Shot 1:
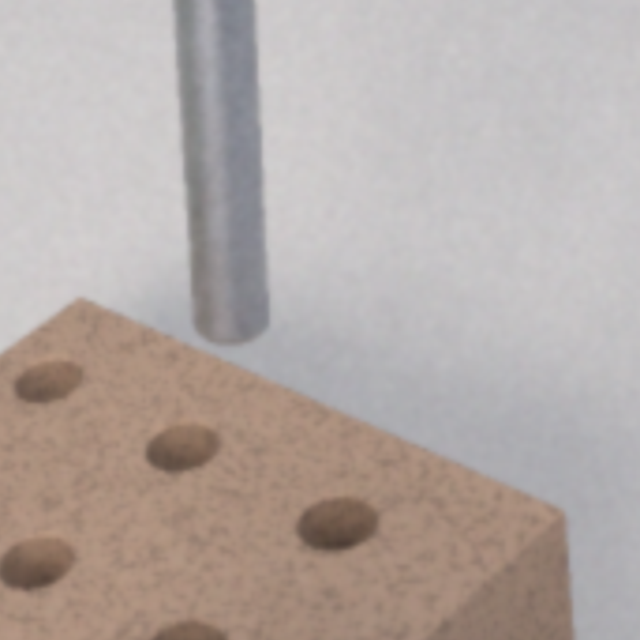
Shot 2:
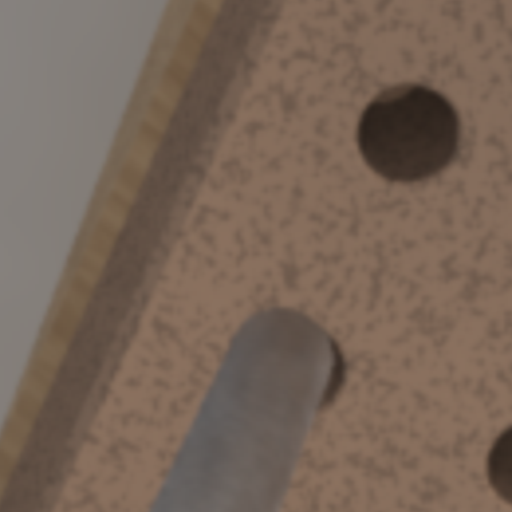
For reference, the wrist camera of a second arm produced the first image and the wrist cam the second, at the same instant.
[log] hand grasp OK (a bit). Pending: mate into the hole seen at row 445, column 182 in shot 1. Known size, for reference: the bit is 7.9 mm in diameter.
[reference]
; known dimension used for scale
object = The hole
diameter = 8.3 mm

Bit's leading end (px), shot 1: (232,331)
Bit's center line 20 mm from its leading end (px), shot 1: (222,149)
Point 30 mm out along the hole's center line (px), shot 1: (132,215)
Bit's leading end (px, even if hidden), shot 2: (282,352)
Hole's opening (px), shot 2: (294,371)
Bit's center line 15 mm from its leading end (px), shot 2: (253,421)
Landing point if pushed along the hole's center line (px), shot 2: (272,286)
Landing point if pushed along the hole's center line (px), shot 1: (252,440)
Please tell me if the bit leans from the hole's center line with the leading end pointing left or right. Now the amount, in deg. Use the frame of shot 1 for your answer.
7.0° left
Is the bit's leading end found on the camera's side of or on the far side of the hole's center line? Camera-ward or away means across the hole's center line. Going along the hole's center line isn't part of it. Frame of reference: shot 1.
Camera's side
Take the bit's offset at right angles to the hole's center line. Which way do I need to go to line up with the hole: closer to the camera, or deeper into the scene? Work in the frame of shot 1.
Deeper into the scene.
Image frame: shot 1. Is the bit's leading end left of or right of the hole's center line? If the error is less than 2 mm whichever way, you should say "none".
Right
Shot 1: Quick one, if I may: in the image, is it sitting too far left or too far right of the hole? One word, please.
right
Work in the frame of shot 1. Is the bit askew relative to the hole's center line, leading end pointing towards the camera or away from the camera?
Towards
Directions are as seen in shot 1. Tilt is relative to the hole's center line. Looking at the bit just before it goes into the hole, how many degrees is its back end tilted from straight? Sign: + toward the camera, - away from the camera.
-9.4°
